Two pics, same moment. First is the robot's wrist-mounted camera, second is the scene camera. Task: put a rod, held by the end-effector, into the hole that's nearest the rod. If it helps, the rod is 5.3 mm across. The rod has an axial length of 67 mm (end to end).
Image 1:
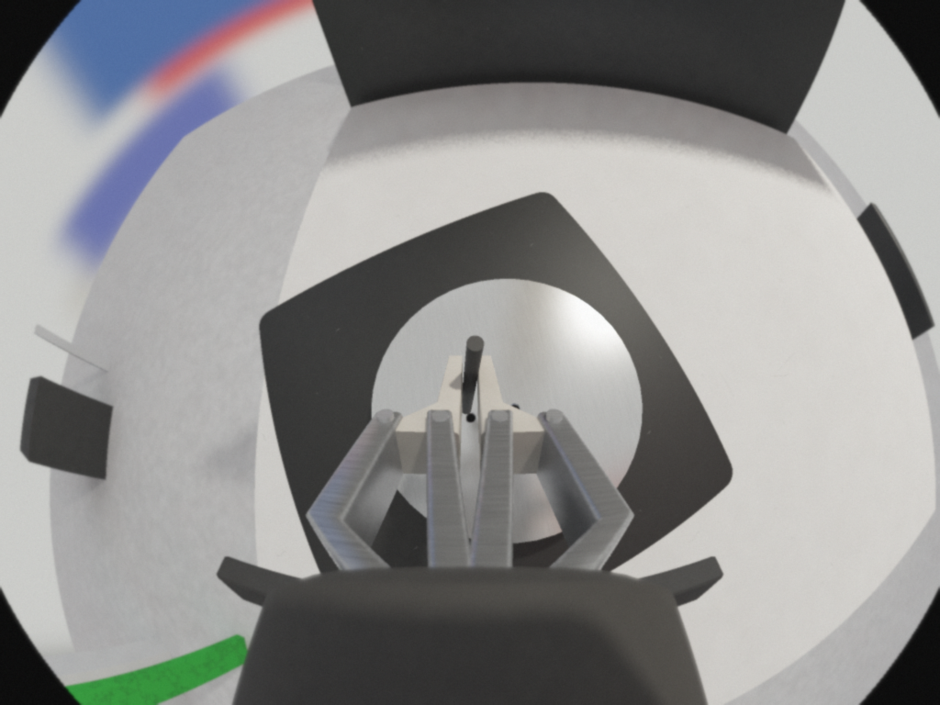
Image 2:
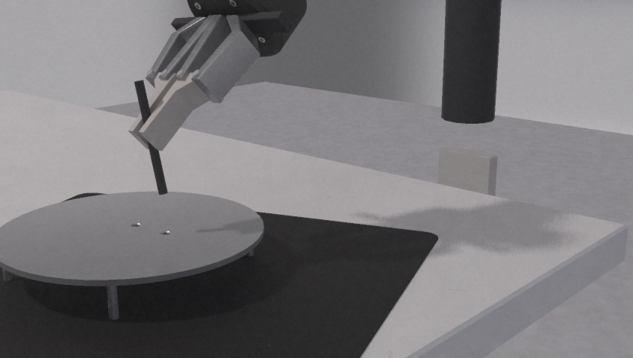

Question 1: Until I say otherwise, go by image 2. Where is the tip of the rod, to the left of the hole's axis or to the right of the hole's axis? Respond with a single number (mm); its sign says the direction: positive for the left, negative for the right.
0

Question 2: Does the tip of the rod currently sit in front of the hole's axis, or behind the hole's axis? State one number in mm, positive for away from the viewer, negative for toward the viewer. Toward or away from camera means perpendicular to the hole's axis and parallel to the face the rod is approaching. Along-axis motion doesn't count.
0

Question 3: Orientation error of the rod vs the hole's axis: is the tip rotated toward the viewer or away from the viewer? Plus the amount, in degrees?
Toward, 4 degrees

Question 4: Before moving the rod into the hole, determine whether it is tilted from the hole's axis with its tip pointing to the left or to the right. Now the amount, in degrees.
Right, 9 degrees

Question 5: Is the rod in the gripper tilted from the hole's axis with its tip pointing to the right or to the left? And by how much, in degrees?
Right, 9 degrees

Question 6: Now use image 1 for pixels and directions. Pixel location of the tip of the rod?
(466, 409)

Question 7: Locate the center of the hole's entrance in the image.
(470, 417)

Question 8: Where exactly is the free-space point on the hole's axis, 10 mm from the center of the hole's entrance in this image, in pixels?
(468, 414)

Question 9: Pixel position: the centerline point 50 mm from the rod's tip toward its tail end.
(472, 366)

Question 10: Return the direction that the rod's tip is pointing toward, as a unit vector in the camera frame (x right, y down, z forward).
[-0.05, 0.45, 0.89]

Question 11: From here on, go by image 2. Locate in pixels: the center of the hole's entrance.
(165, 232)

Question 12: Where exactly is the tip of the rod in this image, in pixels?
(163, 193)

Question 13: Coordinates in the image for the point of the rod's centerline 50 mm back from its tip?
(145, 109)

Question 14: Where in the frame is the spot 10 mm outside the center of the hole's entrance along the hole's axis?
(164, 216)

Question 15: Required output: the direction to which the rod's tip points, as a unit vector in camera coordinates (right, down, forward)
[0.16, 0.96, 0.23]

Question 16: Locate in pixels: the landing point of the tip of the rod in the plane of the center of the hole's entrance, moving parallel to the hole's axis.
(165, 232)

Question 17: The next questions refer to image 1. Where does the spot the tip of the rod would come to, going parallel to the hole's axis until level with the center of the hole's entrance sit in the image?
(470, 417)
